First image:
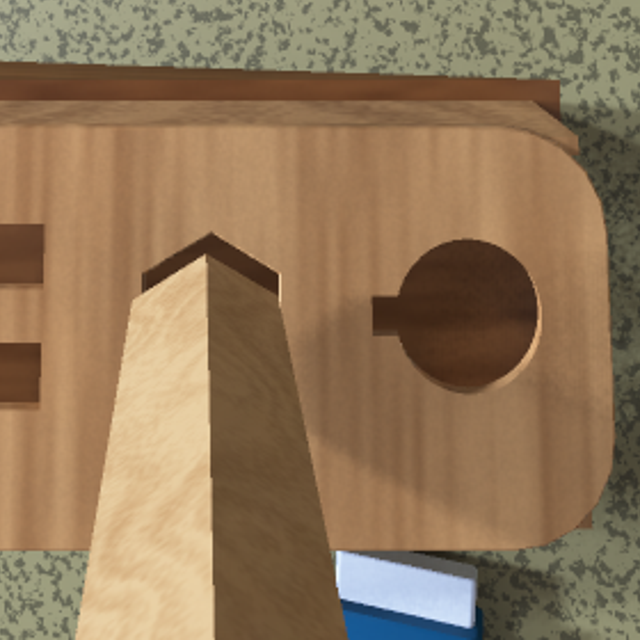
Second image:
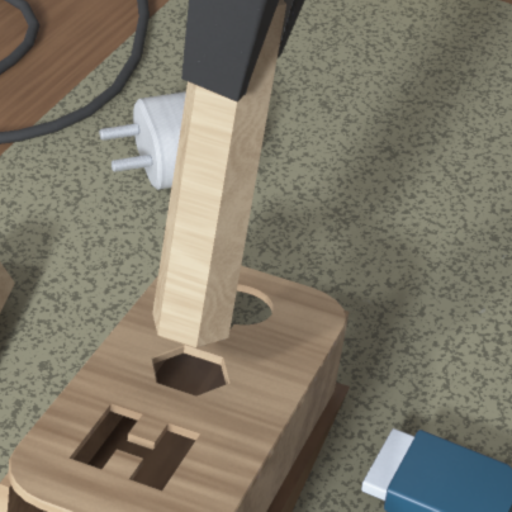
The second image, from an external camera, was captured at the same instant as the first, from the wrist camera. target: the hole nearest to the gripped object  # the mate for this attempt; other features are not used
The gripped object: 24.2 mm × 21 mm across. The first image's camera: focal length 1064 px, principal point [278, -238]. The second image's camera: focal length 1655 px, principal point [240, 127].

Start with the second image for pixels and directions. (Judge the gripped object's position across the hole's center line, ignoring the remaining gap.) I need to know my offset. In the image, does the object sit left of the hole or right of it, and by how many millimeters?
Left of it, 2 mm
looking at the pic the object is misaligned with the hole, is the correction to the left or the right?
to the right
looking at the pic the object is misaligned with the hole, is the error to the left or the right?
to the left
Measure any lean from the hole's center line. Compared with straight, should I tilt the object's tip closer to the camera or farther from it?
Farther from the camera.
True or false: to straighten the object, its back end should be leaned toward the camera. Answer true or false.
true
